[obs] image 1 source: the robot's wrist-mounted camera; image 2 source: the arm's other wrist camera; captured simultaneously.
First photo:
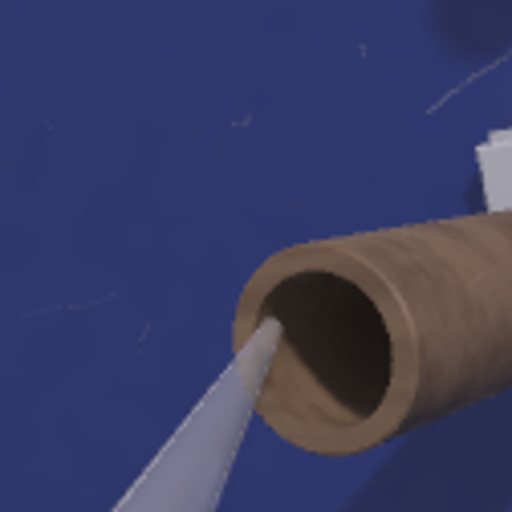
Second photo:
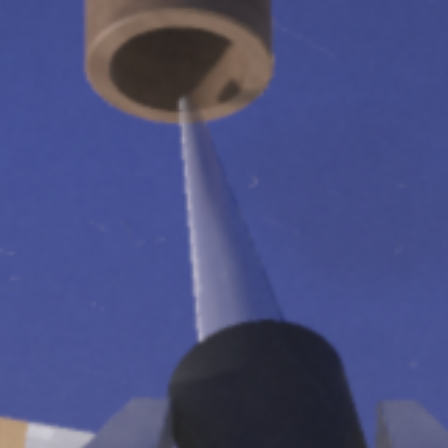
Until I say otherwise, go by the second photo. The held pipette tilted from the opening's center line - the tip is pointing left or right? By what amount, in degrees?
7 degrees left
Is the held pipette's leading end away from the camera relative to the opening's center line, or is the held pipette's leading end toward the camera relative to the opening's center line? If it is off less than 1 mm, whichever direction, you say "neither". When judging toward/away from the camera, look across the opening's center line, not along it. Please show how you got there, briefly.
The second photo: tip at (188, 103), opening at (179, 70)
The first photo: tip at (273, 327), opening at (320, 351)
Let g be the gap along the axis, d the offset away from the second photo's camera, and s the offset to the right in the second photo
s ≈ 0.9 mm
In the second photo it looks 3.9 mm out along the axis: 0.81 g + 0.59 d = 3.9
In the first photo it looks -4.0 mm across the axis (down is positive): -0.78 d + 0.63 s = -4.0
Solving: g = 0.5 mm, d = 5.9 mm
Answer: Away
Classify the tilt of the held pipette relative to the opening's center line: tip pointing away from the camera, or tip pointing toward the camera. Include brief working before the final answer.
If it were straight, the held pipette would be seen about 55° from end-on
It's seen about 32° from end-on
Its tail end leans 55 - 32 = 23° toward the camera, so its tip points away from the camera
Answer: Away
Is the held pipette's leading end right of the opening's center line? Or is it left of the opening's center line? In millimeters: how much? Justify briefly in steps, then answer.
Tip at (188, 103), opening at (179, 70)
Gap along the axis ≈ 0.6 mm
Pushed straight in, it lands at (188, 99)
Its miss has a component of 7.7 px right
Scale that way ≈ 8.1 px/mm
Offset = 7.7 / 8.1 = 1.0 mm
Answer: 1.0 mm right
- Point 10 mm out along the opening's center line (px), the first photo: (268, 367)
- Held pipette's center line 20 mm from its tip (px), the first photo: (218, 423)
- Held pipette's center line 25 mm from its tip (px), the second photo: (215, 218)
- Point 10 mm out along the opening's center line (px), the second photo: (180, 140)
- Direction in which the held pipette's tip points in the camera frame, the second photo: [-0.17, -0.69, 0.71]
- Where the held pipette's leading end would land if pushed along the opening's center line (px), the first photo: (276, 326)
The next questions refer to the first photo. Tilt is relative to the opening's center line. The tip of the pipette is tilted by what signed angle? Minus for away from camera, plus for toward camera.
-10°
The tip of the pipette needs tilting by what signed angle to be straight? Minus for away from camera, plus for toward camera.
+10°
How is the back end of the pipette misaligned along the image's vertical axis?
Tilted down
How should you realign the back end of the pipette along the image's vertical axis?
Tilt it up
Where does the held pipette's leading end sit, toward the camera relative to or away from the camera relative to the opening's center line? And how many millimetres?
4.5 mm away
